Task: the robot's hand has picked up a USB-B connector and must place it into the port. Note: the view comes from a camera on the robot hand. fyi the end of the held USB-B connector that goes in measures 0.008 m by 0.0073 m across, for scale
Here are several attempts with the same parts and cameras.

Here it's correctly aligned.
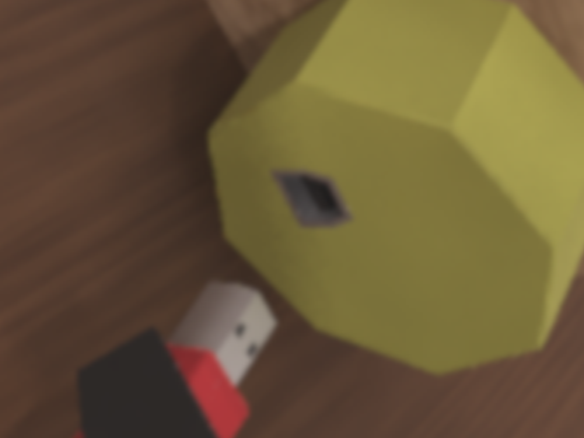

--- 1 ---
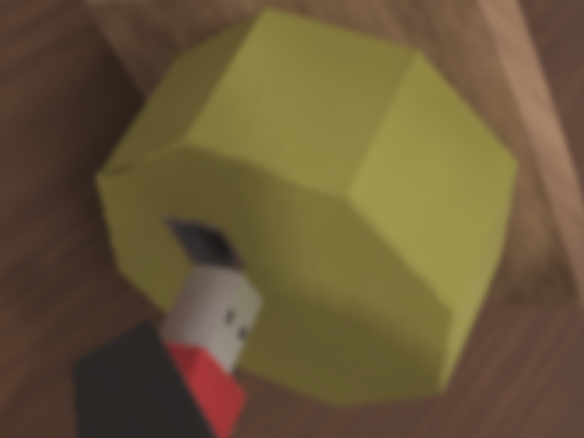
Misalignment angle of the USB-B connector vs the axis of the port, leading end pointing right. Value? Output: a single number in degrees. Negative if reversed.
-5

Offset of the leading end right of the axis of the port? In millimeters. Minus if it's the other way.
5.2

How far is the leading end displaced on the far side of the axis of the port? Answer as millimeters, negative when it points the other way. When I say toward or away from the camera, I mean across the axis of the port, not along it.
-4.9
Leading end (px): x=230, y=284

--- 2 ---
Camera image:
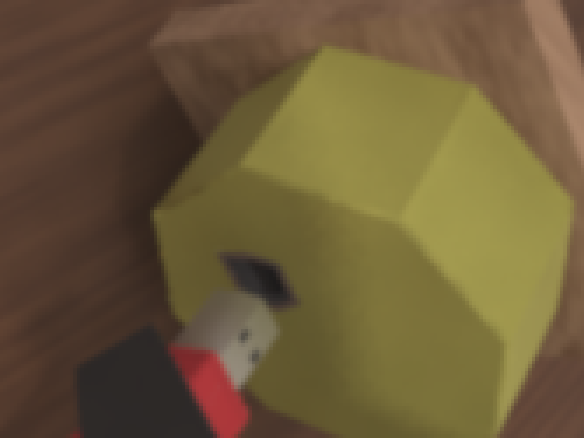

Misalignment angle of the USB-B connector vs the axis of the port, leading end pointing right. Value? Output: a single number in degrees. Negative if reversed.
2

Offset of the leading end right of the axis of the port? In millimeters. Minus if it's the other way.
1.1

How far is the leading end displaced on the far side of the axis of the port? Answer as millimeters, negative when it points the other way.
-1.0
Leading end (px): x=249, y=313

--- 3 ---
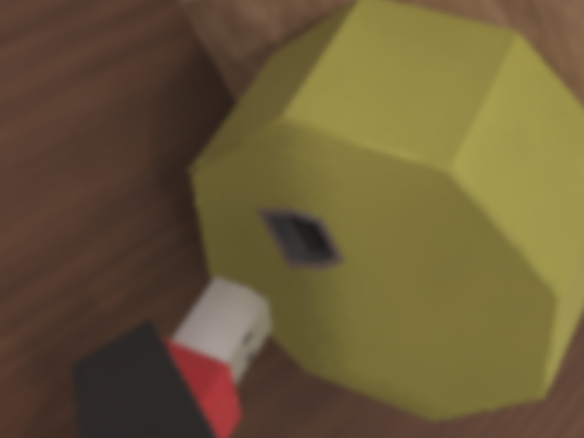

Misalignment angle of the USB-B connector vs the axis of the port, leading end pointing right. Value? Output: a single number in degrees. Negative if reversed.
0

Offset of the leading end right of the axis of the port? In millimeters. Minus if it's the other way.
-1.6

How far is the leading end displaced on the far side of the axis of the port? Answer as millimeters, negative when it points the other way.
5.6
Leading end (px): x=245, y=304

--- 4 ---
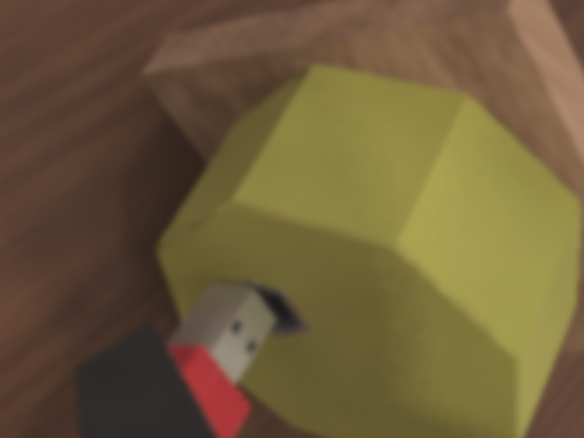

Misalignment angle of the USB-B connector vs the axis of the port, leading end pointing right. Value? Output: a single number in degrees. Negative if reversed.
2

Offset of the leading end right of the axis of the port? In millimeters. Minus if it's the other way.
-2.9

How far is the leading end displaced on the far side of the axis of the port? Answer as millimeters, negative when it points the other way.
-2.2
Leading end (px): x=245, y=304

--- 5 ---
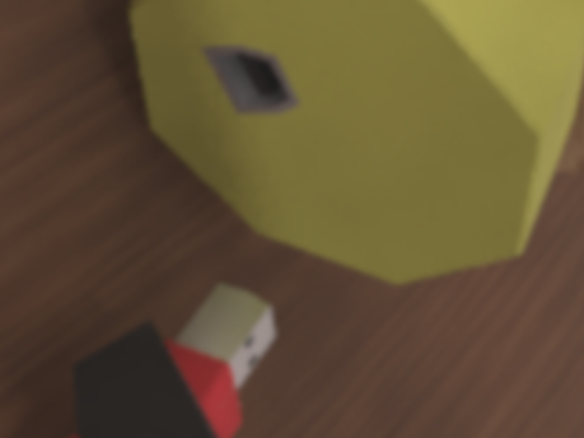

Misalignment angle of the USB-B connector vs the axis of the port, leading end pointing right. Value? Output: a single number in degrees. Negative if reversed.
5

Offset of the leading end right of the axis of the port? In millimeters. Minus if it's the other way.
14.0

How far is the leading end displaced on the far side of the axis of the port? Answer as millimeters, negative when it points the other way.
25.4
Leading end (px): x=248, y=311

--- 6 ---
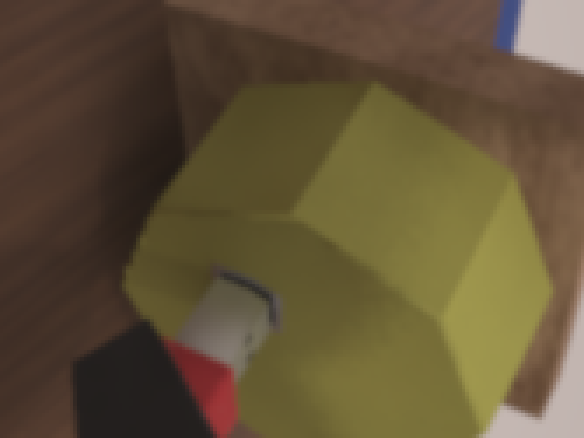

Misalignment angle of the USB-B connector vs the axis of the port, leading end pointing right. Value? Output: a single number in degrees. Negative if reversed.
0

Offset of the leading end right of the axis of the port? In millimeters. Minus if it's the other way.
0.0

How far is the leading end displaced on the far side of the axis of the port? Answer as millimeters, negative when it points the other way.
0.0
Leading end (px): x=245, y=304

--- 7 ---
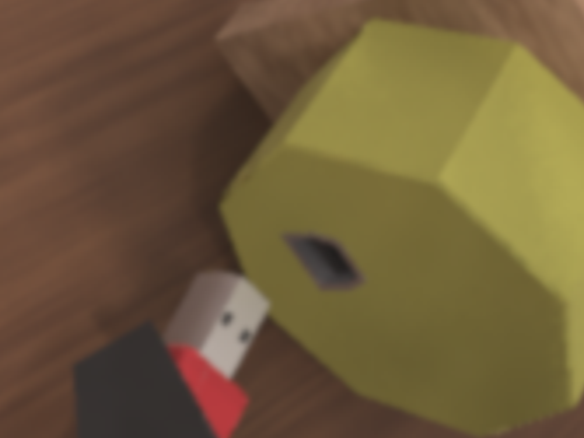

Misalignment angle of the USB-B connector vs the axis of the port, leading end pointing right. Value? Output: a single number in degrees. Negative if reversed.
-7

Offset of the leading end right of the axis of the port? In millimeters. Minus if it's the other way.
-7.2

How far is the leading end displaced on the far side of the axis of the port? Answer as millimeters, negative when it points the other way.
-1.8
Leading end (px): x=237, y=289
